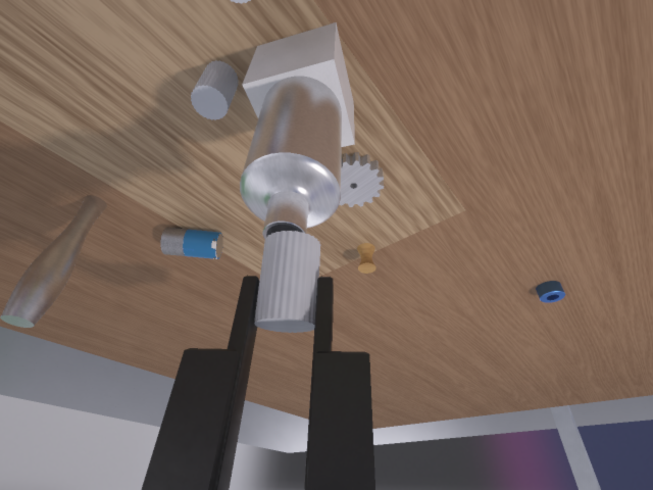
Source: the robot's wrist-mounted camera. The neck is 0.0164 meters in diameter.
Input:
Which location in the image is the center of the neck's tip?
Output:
(284, 236)

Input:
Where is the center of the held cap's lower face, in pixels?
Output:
(292, 244)

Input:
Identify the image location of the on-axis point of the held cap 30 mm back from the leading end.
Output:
(285, 324)

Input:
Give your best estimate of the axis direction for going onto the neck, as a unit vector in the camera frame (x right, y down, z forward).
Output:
[0.03, -0.78, 0.62]

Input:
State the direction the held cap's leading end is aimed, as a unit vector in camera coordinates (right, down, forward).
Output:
[0.03, -0.90, 0.43]

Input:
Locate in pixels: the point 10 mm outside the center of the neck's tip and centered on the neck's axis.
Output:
(281, 257)

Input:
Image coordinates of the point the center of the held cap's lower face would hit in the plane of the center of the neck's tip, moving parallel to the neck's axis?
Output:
(293, 237)

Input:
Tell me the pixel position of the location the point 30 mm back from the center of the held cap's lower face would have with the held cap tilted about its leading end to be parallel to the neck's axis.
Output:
(283, 317)

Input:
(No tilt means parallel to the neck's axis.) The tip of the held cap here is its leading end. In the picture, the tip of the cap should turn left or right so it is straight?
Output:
right

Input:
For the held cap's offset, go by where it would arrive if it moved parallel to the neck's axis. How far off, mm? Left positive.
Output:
-3.6 mm

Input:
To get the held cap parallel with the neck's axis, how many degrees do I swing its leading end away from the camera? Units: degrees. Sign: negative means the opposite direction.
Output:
+12

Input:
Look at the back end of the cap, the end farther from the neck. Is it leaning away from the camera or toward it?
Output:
Away
